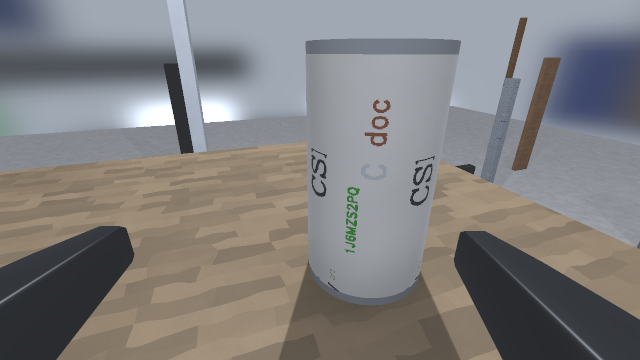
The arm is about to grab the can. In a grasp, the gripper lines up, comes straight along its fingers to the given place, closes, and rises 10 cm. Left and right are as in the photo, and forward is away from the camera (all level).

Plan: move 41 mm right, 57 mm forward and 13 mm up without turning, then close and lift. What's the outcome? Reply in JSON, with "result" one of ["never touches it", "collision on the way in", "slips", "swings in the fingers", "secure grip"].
{"result": "secure grip"}
